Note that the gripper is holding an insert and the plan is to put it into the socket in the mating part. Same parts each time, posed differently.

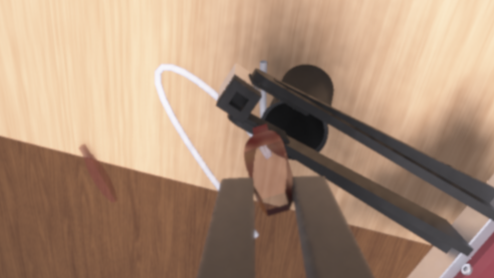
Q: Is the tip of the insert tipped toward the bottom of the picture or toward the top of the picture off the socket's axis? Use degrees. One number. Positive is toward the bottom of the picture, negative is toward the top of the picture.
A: 1.8
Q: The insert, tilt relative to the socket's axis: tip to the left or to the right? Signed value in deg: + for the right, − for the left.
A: -1.2

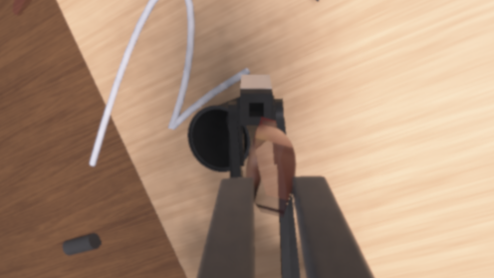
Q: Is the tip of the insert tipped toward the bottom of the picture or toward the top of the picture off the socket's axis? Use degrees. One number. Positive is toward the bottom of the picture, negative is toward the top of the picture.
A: 0.0
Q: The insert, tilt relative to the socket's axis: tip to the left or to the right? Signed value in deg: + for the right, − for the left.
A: 0.0

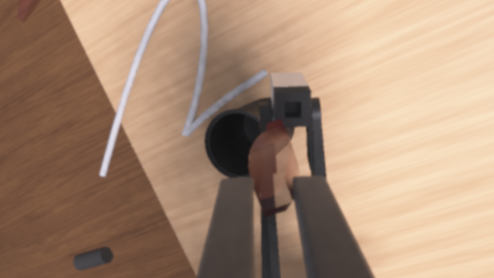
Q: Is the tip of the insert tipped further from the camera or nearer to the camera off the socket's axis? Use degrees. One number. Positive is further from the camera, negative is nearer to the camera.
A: 0.9
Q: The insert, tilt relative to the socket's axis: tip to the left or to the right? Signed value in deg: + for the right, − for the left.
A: 3.3

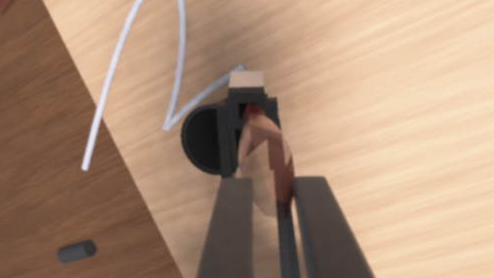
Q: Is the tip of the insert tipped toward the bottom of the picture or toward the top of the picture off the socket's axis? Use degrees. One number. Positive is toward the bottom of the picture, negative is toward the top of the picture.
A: -4.8
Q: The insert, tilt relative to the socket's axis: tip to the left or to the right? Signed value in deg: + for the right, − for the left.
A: -4.8

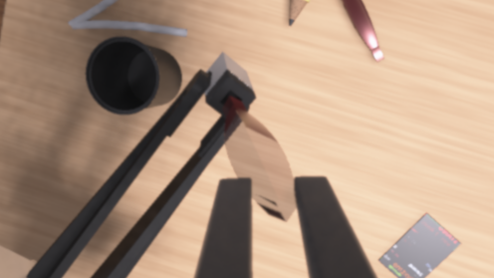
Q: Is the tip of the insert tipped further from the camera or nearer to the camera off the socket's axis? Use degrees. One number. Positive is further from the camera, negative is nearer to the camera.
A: -5.2
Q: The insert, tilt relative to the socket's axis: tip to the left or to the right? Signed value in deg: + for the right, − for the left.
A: -5.1

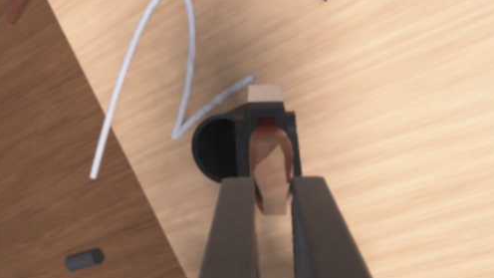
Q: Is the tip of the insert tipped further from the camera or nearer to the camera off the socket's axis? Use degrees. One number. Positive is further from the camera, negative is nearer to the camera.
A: 0.0
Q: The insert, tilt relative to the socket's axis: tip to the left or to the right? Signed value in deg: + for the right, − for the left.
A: 0.0

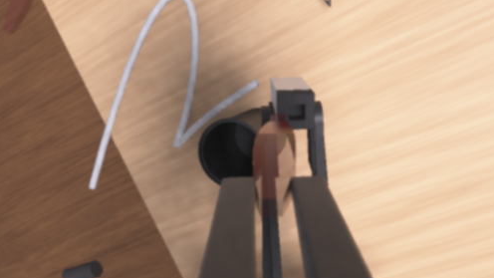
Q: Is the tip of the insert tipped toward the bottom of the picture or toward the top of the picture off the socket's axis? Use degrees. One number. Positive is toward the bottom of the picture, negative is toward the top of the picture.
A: -4.3
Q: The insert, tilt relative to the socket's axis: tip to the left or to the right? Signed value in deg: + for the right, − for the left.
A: 6.3

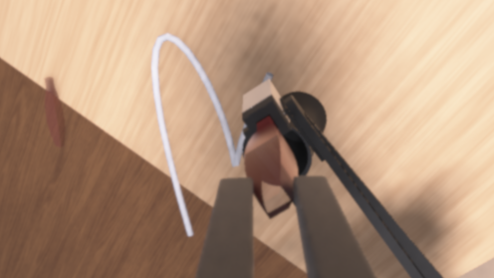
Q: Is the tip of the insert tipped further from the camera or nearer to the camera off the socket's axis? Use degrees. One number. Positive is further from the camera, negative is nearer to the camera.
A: -0.1
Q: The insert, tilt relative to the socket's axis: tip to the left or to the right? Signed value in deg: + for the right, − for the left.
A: 0.1
